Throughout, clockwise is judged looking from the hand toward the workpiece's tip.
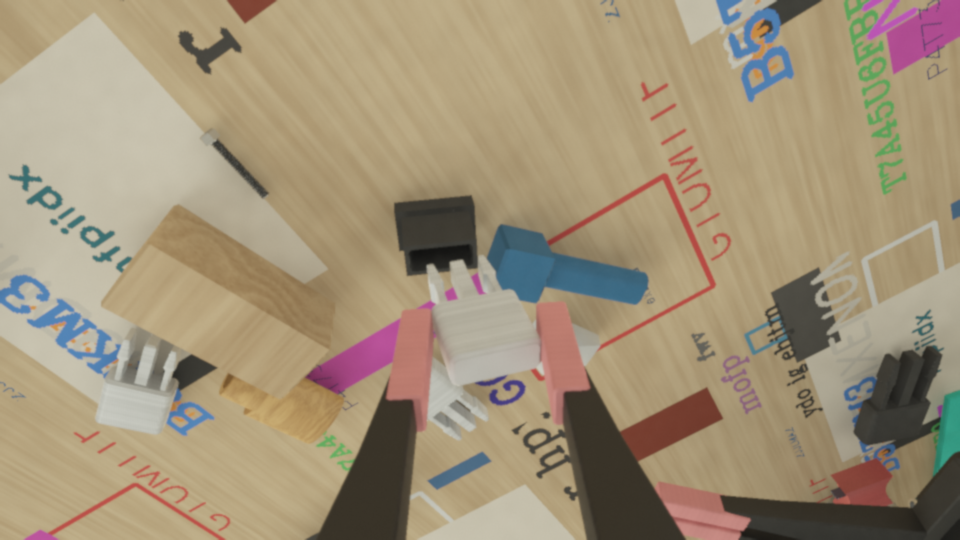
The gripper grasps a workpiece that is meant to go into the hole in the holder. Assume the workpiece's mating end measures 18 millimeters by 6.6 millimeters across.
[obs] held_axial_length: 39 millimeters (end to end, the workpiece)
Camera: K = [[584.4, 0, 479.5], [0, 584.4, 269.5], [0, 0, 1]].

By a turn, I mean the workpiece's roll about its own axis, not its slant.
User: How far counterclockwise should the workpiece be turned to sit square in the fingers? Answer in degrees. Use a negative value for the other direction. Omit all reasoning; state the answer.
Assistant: +0.9
